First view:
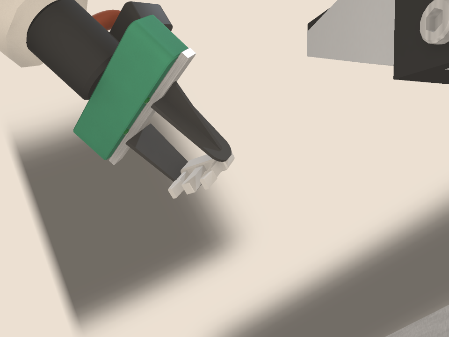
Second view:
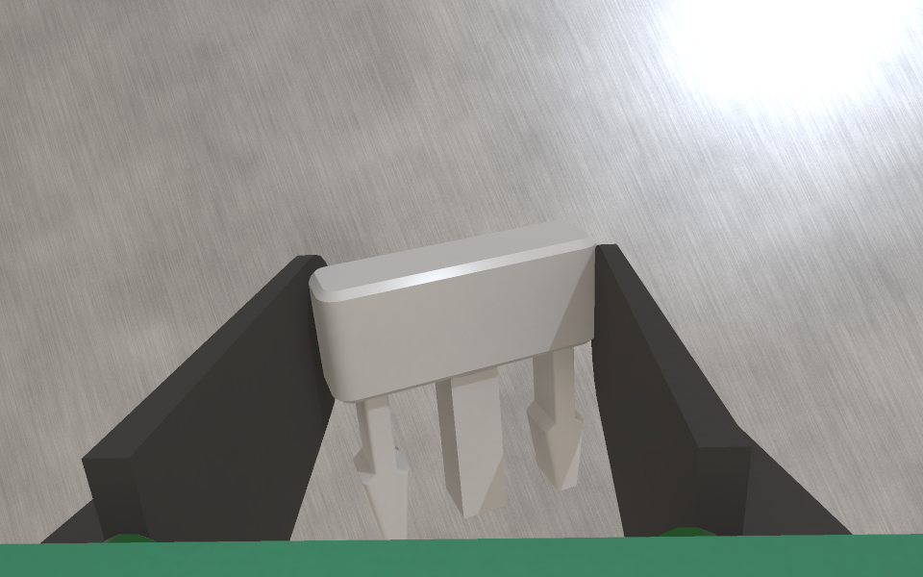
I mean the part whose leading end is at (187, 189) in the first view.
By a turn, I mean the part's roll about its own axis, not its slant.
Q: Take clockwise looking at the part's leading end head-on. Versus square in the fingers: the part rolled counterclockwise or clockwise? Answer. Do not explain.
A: Clockwise
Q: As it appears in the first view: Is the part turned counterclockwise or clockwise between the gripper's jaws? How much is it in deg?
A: Clockwise, 23 deg
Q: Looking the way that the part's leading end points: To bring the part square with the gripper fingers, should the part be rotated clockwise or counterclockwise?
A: Clockwise
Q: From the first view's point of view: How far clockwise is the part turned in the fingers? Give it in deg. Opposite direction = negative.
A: 23
